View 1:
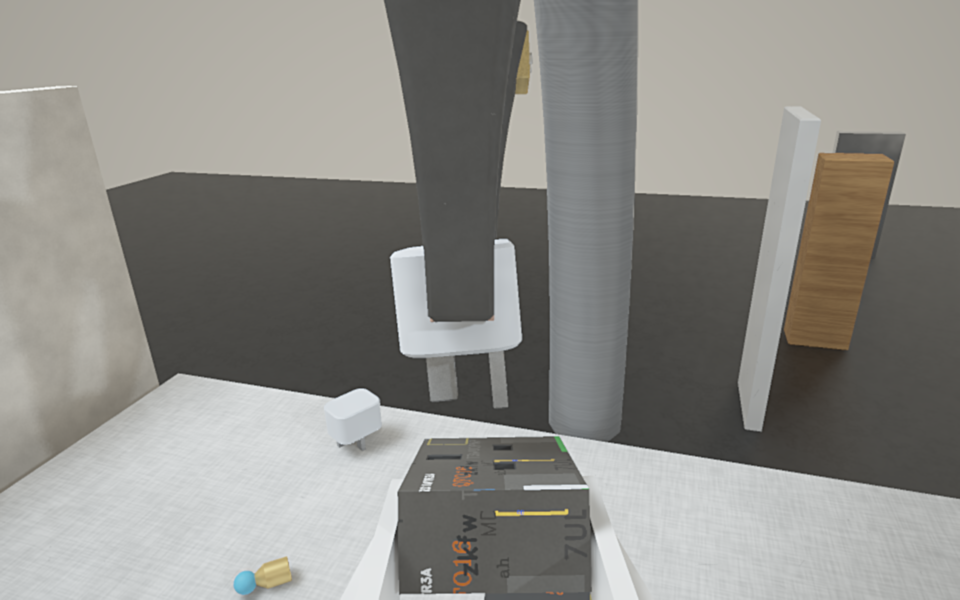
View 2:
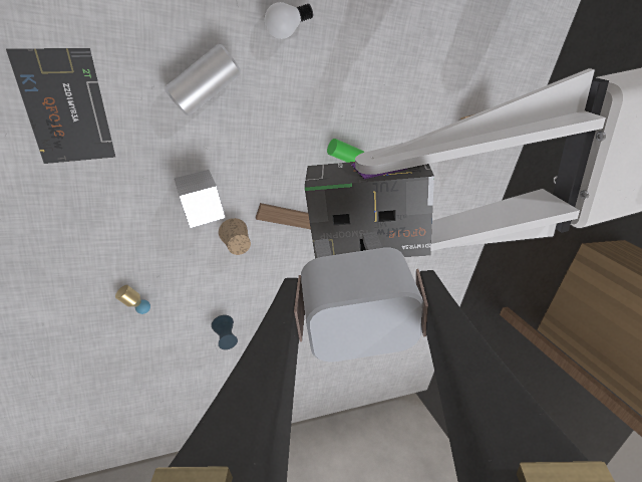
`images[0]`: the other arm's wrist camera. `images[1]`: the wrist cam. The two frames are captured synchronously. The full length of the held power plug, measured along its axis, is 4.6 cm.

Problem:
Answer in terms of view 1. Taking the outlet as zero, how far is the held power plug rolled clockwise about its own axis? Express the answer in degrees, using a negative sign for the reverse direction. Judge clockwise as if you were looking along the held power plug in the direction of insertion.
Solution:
1
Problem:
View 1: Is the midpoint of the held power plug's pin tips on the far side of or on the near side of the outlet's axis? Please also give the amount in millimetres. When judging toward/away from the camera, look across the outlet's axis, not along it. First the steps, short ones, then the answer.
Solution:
View 1: tip at [469, 397], outlet at [470, 456]
View 2: tip at [346, 254], outlet at [365, 234]
Let g be the gap along the axis, d the offset away from view 1's camera, and s the offset to the right in view 1
s ≈ 0.0 mm
In view 1 it looks 17.4 mm out along the axis: 0.97 g + 0.23 d = 17.4
In view 2 it looks -9.4 mm across the axis (right is positive): -1.0 d - 0.01 s = -9.4
Solving: g = 15.7 mm, d = 9.4 mm
Answer: Far side, 9.4 mm
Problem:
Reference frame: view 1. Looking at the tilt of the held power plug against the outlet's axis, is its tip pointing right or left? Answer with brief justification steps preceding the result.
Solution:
Tip at [469, 397]
20 mm back along its center line: [463, 332]
If it were straight, that would be at [467, 331]
The difference has a component of 4.8 px left
At about 3.32 px/mm, that's 4.8 / 3.32 = 1.4 mm
Its rear end leans asin(1.4 / 20) = 4° that way, so its tip points right
Answer: Right
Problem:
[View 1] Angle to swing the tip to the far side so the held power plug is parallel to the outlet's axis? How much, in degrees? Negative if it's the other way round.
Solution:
-8
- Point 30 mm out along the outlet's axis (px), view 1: [468, 351]
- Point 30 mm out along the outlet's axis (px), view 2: [368, 272]
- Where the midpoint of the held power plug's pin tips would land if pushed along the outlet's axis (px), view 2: [346, 236]
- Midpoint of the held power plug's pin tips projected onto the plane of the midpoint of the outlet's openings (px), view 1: [470, 449]
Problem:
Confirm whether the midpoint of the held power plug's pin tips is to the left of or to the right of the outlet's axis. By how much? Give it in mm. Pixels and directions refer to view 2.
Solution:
Left, 9.4 mm
